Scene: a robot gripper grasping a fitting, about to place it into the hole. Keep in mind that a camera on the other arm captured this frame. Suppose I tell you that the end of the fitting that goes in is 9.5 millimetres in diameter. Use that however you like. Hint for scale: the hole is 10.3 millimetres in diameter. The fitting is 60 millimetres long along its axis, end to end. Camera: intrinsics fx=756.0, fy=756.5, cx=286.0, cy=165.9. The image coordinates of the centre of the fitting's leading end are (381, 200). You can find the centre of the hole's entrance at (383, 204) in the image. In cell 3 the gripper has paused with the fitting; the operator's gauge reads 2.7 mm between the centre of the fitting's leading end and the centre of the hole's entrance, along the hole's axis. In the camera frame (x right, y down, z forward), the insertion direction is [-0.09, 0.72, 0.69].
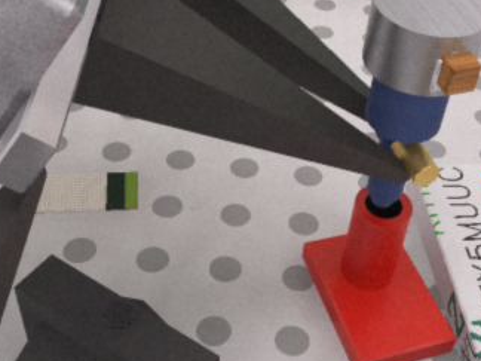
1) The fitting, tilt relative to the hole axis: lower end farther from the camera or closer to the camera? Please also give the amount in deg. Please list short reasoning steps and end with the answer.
If it were straight, the fitting would be seen about 45° from end-on
It's seen about 45° from end-on
Its top leans 45 - 45 = 0°
Final answer: 0°

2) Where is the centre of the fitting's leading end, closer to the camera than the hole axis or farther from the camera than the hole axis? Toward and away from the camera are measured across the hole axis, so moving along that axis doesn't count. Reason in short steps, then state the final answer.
Lower end at (381, 200), hole at (383, 204)
Gap along the axis ≈ 2.7 mm
Pushed straight in, it lands at (379, 207)
Its miss has a component of 4.1 px closer to the camera
Scale that way ≈ 2.67 px/mm
Offset = 4.1 / 2.67 = 1.5 mm
Final answer: closer
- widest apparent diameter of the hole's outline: 39 px
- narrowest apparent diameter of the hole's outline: 27 px
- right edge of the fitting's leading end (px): (390, 203)
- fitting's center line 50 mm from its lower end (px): (422, 43)
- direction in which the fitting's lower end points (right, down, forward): [-0.09, 0.72, 0.69]
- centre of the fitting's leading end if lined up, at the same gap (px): (385, 197)
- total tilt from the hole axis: 0°
